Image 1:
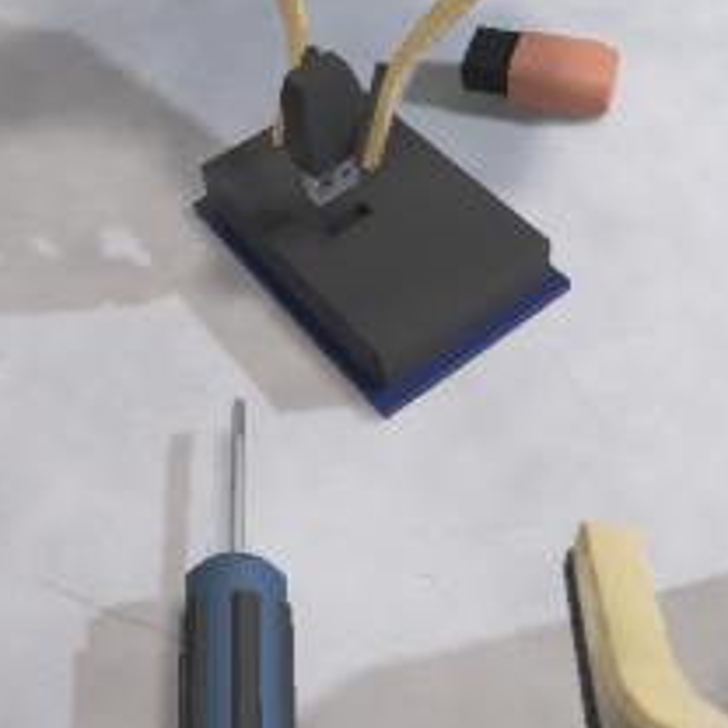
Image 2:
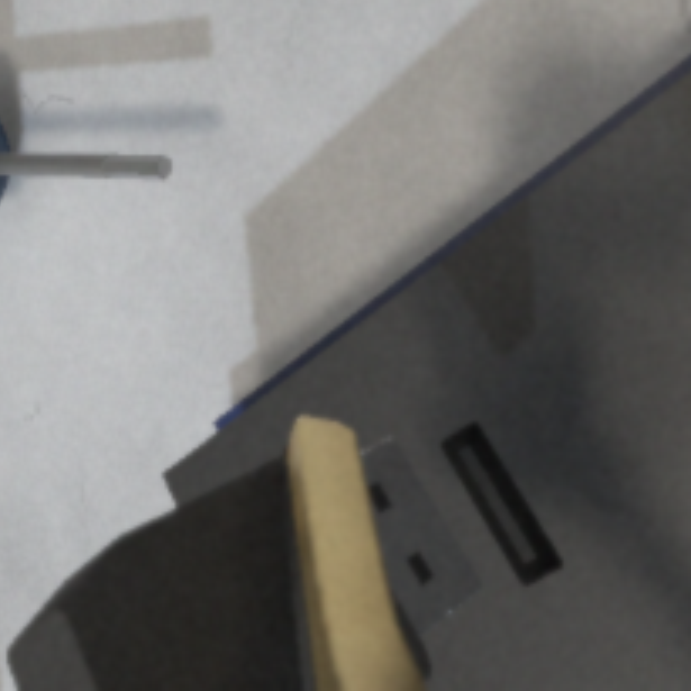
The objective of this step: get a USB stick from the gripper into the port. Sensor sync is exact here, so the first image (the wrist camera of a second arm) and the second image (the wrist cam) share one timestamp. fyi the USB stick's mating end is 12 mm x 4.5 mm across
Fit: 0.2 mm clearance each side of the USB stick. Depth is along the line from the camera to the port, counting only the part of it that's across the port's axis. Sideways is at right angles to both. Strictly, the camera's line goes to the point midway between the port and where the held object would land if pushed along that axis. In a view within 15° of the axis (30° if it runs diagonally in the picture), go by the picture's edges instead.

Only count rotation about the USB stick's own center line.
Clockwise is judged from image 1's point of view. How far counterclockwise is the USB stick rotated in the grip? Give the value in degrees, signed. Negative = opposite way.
-31
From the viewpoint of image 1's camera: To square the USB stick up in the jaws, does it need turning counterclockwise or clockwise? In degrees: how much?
Counterclockwise, 31°
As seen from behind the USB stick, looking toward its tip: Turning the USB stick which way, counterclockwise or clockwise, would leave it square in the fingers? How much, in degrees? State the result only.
Counterclockwise, 31°
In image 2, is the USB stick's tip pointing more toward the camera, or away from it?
Away
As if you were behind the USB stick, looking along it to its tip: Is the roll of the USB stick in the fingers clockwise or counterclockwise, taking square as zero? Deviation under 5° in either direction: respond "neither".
Clockwise
